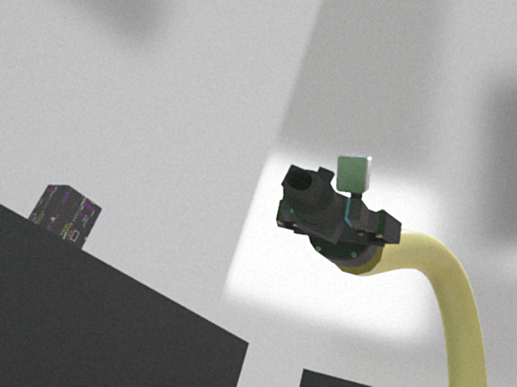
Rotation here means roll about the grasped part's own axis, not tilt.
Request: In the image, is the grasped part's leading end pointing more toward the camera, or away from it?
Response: toward
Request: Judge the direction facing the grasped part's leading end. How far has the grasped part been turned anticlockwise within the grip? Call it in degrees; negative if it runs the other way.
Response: -17
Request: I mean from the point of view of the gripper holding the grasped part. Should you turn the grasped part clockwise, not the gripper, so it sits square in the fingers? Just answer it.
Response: yes
